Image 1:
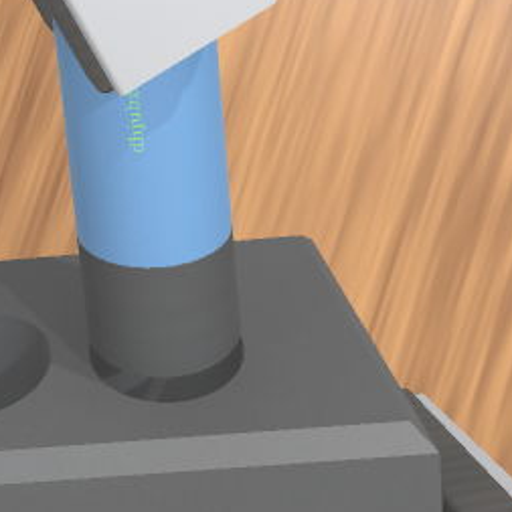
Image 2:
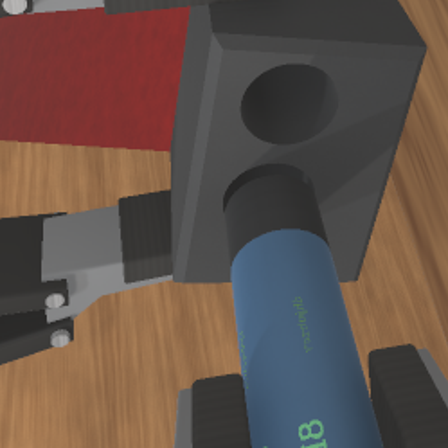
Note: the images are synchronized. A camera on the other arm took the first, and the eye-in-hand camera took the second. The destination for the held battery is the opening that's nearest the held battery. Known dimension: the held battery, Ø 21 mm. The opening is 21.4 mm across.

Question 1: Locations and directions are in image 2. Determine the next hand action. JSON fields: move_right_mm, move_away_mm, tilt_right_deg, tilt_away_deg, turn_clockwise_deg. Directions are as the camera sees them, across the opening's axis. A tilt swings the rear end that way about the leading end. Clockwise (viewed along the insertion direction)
{"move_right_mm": 0.0, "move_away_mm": 0.1, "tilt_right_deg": 0, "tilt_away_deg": 0, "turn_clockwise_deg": 0}

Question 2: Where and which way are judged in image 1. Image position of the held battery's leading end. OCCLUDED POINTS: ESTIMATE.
(163, 327)

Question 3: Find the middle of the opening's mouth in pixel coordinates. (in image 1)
(165, 346)

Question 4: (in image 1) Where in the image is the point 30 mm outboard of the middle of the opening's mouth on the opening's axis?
(145, 141)

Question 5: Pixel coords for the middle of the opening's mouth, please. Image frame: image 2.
(269, 199)

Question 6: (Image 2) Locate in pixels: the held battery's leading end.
(271, 209)

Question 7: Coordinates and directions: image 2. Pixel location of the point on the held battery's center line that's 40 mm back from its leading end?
(305, 390)

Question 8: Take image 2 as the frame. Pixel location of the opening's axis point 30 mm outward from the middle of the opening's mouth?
(292, 321)

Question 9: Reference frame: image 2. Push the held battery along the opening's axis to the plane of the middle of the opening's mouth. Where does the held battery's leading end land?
(269, 199)

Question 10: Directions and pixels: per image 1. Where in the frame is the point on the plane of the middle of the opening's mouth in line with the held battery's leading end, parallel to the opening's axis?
(164, 346)
